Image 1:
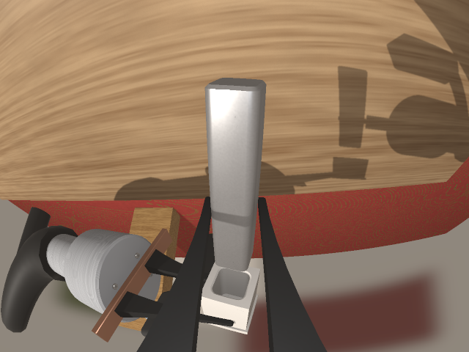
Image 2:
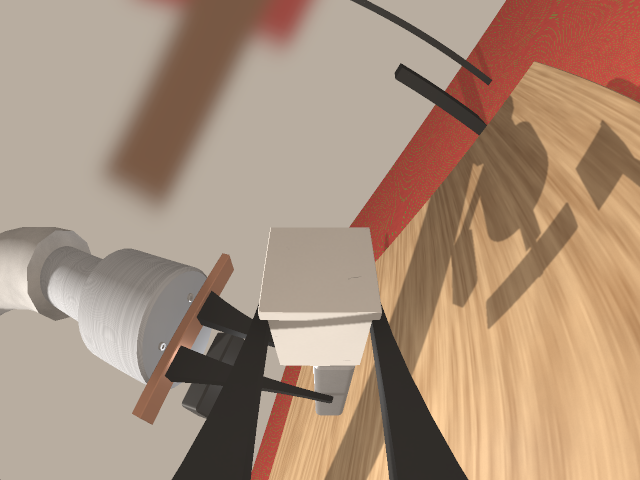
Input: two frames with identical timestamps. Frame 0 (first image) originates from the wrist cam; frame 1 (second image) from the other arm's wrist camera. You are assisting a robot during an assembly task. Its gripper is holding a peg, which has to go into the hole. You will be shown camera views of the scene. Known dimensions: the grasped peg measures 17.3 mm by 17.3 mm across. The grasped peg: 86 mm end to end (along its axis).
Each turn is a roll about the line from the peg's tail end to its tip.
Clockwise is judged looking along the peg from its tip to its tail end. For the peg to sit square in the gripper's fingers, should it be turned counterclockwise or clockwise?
Clockwise

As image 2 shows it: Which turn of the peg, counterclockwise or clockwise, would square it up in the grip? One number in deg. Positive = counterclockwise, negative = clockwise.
-15

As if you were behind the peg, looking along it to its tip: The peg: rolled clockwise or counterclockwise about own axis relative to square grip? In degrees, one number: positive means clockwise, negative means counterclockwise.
15
